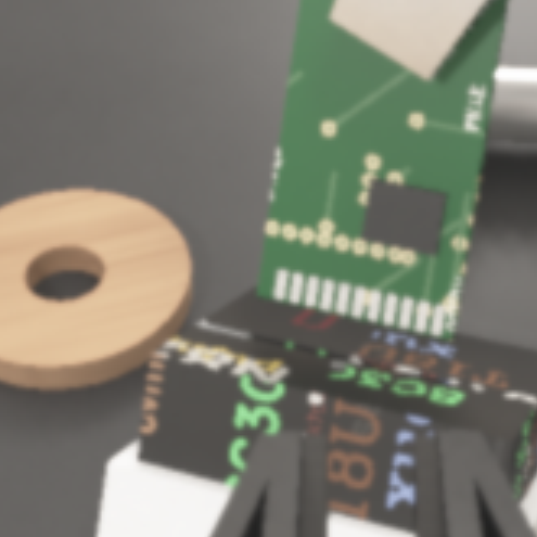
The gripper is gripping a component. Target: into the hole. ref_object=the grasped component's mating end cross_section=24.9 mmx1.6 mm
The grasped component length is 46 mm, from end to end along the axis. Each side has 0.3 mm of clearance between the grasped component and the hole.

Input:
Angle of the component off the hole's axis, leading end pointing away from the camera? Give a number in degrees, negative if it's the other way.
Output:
0

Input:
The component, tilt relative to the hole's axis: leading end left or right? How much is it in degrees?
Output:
0 degrees

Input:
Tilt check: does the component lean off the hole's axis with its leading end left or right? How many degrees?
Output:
0 degrees

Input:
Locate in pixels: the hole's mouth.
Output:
(348, 358)

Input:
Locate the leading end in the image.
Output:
(353, 317)

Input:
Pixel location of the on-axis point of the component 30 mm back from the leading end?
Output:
(391, 77)

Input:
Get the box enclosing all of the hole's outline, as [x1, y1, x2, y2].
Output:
[247, 332, 451, 384]

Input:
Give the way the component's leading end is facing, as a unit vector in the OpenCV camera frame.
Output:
[-0.14, 0.98, 0.11]

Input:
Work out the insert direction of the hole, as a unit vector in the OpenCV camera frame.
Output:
[-0.15, 0.98, 0.11]

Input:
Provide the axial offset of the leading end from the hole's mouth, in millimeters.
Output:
5.2 mm

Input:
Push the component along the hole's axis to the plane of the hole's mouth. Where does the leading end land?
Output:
(347, 358)
